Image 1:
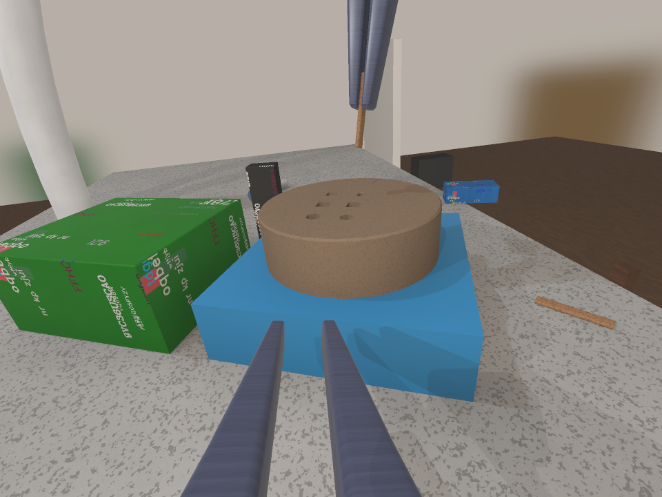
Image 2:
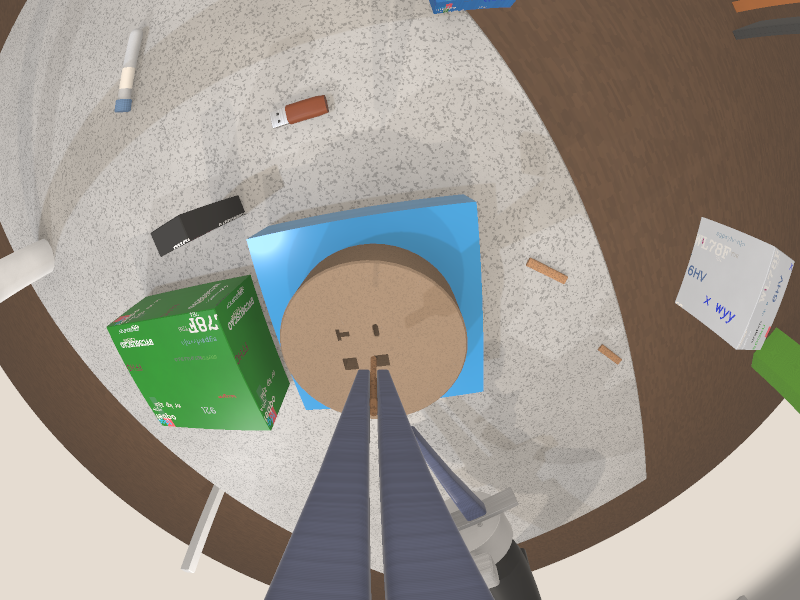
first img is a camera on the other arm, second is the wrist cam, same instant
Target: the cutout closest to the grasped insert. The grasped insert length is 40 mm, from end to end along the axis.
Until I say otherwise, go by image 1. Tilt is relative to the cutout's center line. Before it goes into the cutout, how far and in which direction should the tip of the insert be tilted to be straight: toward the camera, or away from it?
11° away from the camera
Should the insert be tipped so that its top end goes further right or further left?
left
